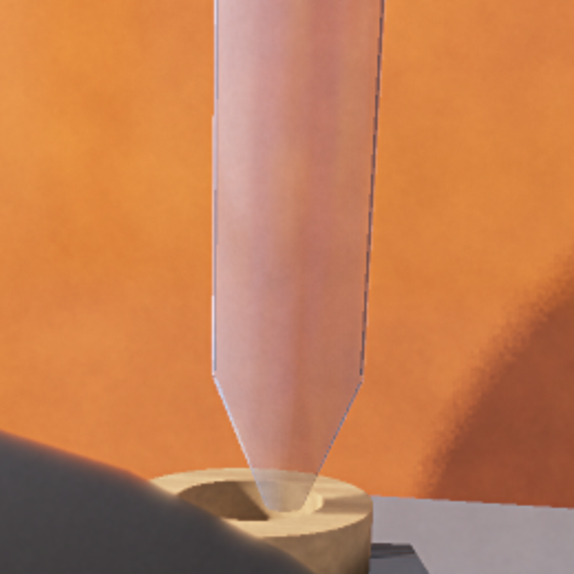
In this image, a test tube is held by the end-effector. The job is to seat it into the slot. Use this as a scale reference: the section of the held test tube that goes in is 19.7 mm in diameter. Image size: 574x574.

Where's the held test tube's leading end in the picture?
(283, 506)
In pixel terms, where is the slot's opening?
(249, 499)
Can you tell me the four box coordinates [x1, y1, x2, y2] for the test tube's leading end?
[265, 501, 301, 512]
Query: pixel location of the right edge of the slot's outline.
(323, 500)
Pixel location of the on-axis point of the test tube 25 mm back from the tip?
(289, 318)
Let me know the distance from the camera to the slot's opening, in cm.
15.5 cm
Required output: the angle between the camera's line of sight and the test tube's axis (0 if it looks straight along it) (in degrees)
73
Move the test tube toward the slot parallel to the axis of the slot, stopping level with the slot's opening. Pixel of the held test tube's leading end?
(283, 507)
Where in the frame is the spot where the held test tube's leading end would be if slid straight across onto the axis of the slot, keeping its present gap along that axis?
(249, 497)
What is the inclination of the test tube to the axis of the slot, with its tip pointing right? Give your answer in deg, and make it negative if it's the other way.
0
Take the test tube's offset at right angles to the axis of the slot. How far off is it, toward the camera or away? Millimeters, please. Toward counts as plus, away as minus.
+4 mm
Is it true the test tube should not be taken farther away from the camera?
No
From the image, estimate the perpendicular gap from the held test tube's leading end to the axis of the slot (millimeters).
6
